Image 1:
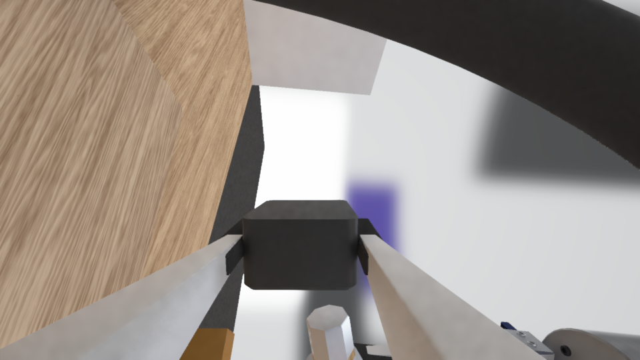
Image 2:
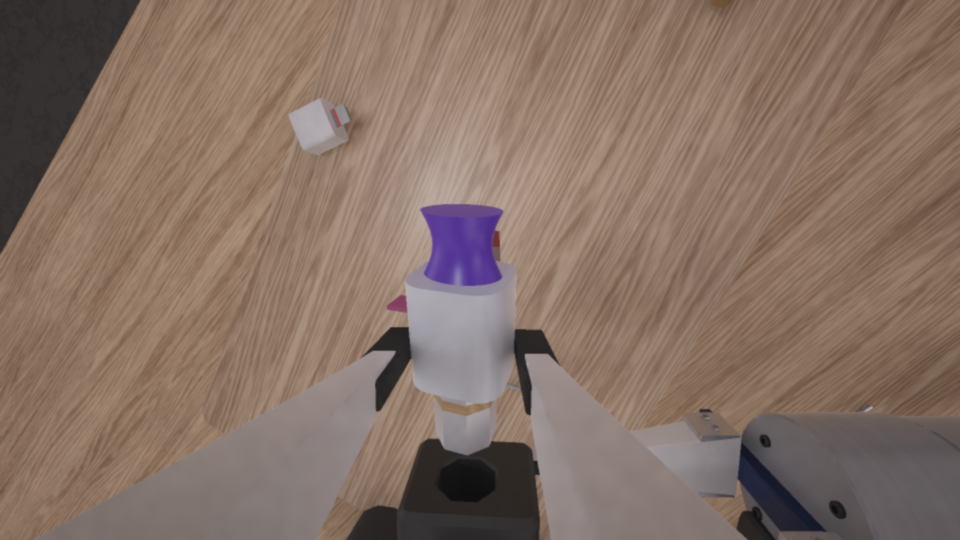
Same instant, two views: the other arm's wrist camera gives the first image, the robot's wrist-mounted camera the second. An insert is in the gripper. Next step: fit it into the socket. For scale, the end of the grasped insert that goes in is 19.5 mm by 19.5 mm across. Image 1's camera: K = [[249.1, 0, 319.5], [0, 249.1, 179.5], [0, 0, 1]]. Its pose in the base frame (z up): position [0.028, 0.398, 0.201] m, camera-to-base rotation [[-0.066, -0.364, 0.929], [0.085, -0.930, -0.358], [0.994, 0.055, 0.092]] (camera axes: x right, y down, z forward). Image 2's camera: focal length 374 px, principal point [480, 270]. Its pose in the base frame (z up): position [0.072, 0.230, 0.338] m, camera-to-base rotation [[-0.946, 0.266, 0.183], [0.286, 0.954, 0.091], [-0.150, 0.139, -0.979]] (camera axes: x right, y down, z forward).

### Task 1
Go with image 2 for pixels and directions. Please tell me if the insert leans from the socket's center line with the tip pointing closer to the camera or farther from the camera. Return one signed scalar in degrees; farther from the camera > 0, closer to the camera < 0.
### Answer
9
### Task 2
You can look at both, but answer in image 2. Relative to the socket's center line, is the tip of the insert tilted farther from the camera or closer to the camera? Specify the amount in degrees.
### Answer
farther, 9°
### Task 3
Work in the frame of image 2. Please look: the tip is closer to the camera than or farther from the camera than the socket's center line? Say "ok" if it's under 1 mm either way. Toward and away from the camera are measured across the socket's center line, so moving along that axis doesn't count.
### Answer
closer
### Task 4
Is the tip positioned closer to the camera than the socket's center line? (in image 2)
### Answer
yes
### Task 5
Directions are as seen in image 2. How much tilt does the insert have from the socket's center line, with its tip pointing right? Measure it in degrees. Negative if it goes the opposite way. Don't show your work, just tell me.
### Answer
1
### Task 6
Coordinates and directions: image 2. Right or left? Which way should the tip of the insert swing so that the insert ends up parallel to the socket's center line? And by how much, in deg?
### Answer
left, 1°
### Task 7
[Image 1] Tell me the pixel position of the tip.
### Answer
[327, 316]
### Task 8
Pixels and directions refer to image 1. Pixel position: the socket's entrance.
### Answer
[308, 264]
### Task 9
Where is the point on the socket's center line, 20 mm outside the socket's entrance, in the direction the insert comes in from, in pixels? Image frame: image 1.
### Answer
[308, 305]
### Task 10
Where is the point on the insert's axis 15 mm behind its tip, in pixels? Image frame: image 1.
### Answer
[332, 346]
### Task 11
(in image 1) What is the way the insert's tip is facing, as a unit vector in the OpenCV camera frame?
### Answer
[-0.16, -0.98, -0.06]
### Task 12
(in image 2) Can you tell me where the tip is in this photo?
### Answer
[466, 431]
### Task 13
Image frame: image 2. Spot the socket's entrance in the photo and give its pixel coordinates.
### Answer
[467, 476]
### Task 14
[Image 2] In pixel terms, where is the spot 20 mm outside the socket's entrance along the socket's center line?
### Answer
[467, 430]
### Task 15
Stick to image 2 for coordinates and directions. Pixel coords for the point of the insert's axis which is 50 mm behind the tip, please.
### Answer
[463, 301]
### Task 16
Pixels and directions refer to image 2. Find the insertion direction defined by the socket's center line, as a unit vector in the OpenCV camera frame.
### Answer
[-0.01, 0.98, 0.20]
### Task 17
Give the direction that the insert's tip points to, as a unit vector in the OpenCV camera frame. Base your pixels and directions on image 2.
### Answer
[0.00, 0.93, 0.36]
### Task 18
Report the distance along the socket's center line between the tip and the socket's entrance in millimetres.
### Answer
25.5 mm
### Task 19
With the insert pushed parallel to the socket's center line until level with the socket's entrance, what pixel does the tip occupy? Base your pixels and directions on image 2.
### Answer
[466, 494]
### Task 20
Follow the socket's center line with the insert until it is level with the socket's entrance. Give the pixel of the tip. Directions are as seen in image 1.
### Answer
[327, 265]
